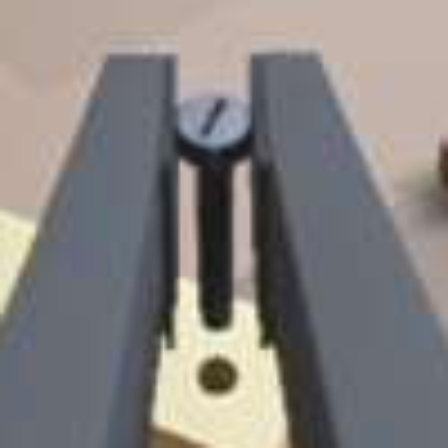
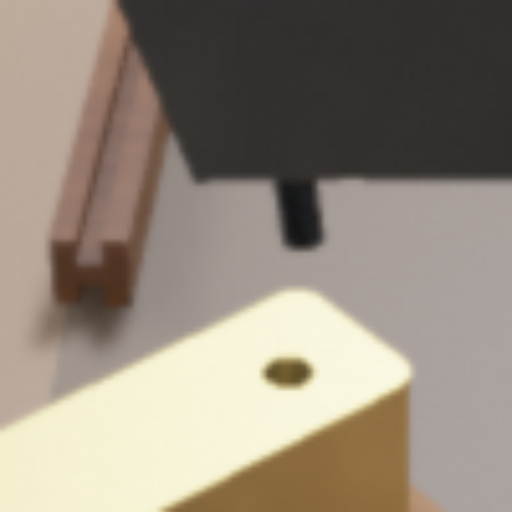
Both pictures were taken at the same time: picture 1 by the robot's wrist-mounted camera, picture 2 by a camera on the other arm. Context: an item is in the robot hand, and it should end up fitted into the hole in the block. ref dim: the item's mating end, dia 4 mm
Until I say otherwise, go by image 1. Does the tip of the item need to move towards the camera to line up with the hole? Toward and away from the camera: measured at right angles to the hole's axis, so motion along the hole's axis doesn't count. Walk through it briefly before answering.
Image 1: lower end at (216, 318), hole at (217, 375)
Image 2: lower end at (303, 241), hole at (288, 372)
Let g be the gap along the axis, d the offset away from image 1's camera, and s the offset to the right in image 1
s ≈ 0.1 mm
In image 1 it looks 5.5 mm out along the axis: 0.47 g + 0.88 d = 5.5
In image 2 it looks 11.4 mm out along the axis: 0.78 g + 0.31 d + 0.54 s = 11.4
Solving: g = 15.3 mm, d = -1.9 mm
Answer: No

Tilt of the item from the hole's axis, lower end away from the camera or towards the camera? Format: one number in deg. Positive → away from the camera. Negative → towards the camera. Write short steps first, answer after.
If it were straight, the item would be seen about 30° from end-on
It's seen about 37° from end-on
Its upper end leans 37 - 30 = 7° away from the camera, so its lower end points towards the camera
Answer: -7
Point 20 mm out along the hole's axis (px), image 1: (215, 276)
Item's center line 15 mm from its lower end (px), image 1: (215, 220)
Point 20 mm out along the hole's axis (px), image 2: (282, 192)
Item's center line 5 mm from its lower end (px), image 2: (296, 192)
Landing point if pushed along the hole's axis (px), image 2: (308, 378)
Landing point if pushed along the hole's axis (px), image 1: (218, 392)

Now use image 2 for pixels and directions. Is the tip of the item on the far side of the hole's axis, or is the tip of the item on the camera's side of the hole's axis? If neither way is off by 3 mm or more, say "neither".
neither
